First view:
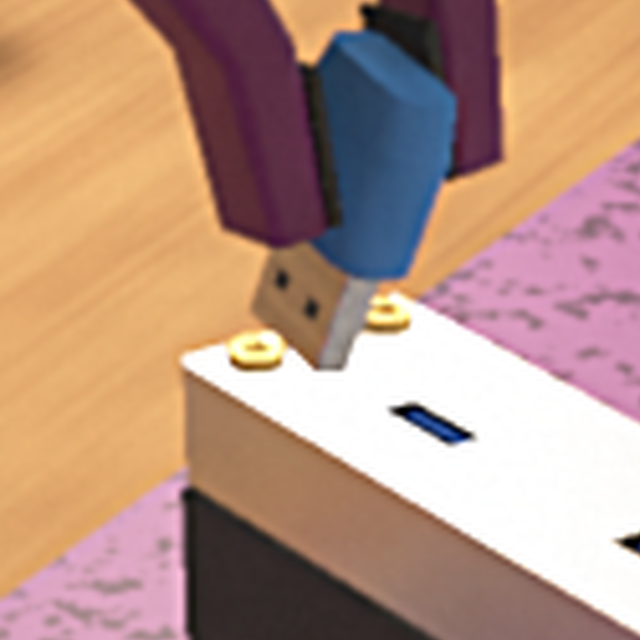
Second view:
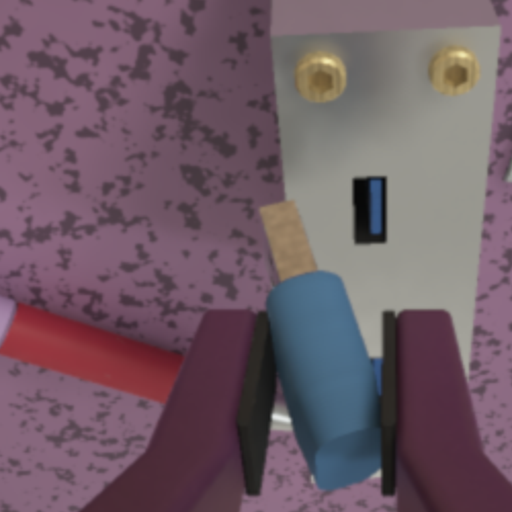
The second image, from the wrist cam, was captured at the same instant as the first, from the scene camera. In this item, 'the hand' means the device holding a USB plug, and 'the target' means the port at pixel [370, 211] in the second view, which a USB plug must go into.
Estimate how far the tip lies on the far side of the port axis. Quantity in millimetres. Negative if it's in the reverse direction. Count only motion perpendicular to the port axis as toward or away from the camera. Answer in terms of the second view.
-6.0

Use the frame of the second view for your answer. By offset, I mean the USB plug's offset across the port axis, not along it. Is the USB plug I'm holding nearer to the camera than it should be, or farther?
It's nearer than it should be.

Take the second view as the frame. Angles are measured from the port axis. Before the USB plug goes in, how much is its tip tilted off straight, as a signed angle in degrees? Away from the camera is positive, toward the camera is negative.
-14°

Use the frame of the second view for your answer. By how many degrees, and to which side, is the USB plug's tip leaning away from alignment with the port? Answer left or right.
13 degrees, left

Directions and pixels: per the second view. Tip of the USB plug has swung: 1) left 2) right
1

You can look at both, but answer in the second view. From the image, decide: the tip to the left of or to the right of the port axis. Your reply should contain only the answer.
left

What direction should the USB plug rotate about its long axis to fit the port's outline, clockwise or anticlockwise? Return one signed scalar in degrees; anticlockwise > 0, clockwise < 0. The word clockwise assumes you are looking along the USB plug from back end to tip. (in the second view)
0
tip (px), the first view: (297, 343)
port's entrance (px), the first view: (432, 423)
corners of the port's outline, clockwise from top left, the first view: (376, 409), (415, 397), (488, 438), (450, 450)
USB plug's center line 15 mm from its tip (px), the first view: (344, 209)
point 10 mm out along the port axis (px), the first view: (432, 330)
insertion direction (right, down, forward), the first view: [0.01, 0.83, 0.56]
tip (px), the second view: (279, 231)
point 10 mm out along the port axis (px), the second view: (376, 261)
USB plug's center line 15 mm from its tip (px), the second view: (311, 335)
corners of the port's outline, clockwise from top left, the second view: (351, 177), (387, 175), (387, 243), (353, 245)
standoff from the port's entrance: 9.7 mm
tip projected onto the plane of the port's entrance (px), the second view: (279, 182)
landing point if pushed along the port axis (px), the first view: (299, 434)

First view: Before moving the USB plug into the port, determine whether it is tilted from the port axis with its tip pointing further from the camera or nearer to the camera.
further

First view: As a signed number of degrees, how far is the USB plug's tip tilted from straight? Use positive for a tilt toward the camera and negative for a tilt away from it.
-3°
